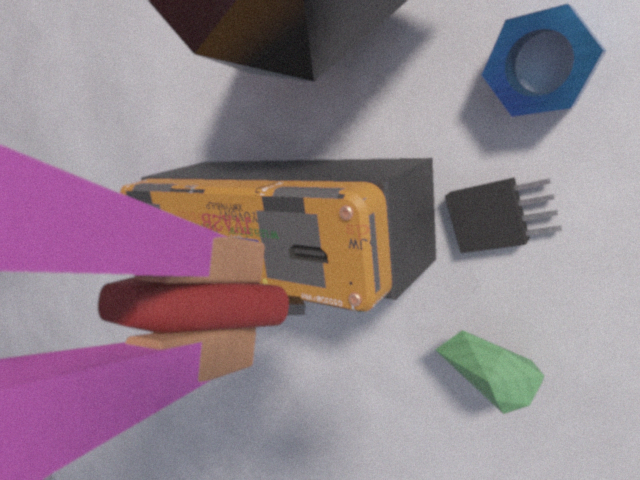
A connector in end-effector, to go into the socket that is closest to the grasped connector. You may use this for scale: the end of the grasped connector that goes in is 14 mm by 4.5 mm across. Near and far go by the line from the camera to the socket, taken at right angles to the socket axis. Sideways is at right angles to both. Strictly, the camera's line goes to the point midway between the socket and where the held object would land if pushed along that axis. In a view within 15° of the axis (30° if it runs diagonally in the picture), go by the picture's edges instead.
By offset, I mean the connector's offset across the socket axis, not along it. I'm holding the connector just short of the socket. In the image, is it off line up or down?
down
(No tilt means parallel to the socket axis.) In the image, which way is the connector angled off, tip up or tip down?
Tip down
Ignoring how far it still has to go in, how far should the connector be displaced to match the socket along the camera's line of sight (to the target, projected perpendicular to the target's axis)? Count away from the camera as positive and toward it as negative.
+2.3 mm
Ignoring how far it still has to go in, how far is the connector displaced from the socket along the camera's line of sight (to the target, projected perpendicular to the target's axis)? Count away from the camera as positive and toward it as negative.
-2.3 mm
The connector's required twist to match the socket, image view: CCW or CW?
CW
